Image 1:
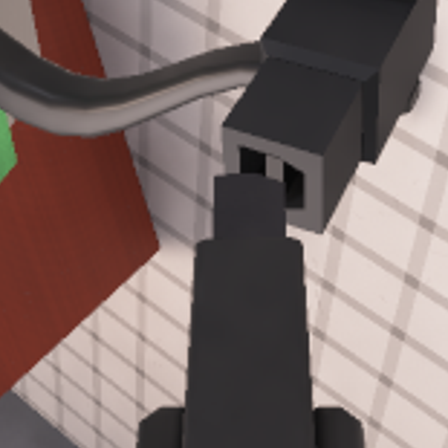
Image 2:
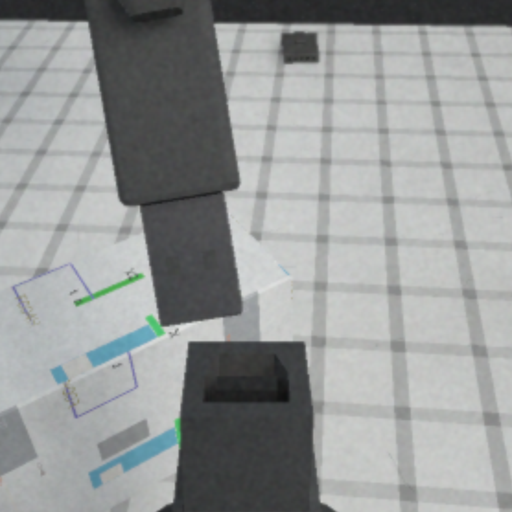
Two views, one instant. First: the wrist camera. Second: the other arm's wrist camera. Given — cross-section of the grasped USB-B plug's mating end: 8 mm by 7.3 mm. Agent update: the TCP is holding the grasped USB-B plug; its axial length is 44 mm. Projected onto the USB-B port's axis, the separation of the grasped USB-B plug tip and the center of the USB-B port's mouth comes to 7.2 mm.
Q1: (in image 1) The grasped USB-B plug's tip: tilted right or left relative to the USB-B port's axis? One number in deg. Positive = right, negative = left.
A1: -19
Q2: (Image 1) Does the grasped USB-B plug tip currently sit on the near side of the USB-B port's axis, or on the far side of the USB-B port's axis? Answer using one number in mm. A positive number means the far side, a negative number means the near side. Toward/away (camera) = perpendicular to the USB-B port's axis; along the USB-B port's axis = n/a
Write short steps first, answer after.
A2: Image 1: tip at (250, 202), USB-B port at (272, 181)
Image 2: tip at (204, 315), USB-B port at (246, 376)
Let g be the gap along the axis, d the offset away from image 1's camera, and s the offset to the right in image 1
s ≈ -0.9 mm
In image 1 it looks 3.1 mm out along the axis: 0.79 g + 0.62 d = 3.1
In image 2 it looks -4.3 mm across the axis (right is positive): 0.93 d + 0.38 s = -4.3
Solving: g = 7.3 mm, d = -4.3 mm
Answer: -4.3
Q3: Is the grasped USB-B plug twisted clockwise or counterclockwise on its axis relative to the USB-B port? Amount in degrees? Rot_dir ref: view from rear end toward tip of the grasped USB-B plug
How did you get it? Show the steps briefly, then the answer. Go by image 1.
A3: Across its tip, its midline runs from (216, 203) to (284, 201)
Matched to the USB-B port, that would run from (216, 202) to (284, 202)
So it's rolled about 2° counterclockwise
Answer: Counterclockwise, 2°
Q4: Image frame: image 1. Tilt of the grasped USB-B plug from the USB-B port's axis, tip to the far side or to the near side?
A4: Far side
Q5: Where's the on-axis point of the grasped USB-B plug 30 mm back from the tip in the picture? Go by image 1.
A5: (250, 430)
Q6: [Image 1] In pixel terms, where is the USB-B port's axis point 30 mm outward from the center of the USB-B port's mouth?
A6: (144, 397)
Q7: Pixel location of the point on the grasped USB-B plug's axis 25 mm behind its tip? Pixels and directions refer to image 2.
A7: (162, 68)
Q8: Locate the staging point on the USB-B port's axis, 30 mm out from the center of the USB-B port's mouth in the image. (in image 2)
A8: (246, 97)
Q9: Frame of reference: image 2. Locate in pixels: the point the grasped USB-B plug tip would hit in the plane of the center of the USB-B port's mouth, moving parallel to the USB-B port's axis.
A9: (206, 372)
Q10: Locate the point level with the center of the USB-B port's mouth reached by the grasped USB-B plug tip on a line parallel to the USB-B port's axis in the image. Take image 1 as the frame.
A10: (277, 157)
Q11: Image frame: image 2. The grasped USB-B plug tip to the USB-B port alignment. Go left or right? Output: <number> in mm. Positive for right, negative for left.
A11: 4.2
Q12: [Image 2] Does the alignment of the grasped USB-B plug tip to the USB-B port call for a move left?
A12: No
